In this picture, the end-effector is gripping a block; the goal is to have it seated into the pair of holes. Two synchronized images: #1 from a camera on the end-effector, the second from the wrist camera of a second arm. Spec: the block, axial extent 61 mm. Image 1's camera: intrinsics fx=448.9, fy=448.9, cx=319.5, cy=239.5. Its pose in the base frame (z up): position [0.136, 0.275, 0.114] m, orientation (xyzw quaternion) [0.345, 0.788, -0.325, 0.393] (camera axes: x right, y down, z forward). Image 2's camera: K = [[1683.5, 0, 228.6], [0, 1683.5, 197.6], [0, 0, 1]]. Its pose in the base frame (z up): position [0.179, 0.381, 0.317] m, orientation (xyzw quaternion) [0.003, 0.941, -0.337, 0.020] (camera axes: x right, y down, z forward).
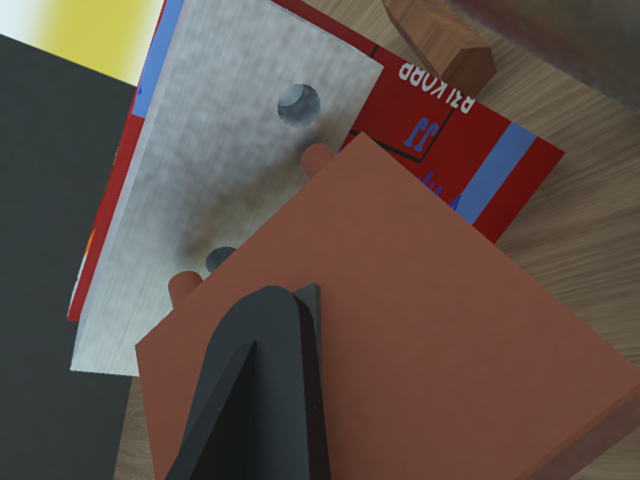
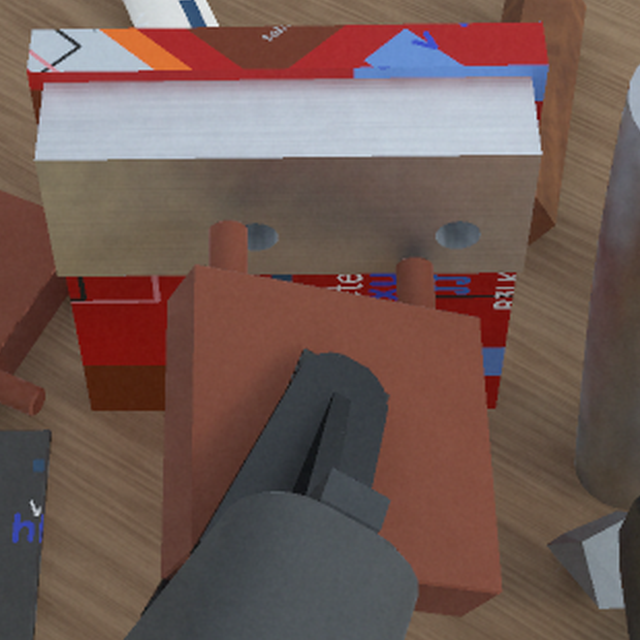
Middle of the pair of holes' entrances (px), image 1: (258, 190)
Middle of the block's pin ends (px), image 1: (248, 221)
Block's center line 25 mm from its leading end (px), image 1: (296, 311)
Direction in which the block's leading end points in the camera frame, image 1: [-0.41, -0.58, 0.71]
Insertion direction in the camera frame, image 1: [-0.28, -0.56, 0.78]
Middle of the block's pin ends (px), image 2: (322, 246)
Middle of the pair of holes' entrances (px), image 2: (356, 236)
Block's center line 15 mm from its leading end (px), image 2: (325, 323)
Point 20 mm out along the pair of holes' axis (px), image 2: (360, 330)
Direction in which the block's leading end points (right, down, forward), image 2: [0.00, -0.86, 0.52]
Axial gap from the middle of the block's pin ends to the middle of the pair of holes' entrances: 2.3 mm
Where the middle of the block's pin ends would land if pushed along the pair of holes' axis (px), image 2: (322, 236)
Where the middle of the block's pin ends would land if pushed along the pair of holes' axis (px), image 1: (246, 215)
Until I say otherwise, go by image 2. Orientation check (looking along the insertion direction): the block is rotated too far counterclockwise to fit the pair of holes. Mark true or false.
False
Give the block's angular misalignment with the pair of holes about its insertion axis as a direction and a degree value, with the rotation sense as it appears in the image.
clockwise 24 deg
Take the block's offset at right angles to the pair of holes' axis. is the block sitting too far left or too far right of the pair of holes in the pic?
too far left
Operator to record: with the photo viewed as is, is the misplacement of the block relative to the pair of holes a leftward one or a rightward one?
Leftward
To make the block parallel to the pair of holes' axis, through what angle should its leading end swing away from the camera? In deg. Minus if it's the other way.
8
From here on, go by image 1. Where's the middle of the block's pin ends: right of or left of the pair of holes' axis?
Left
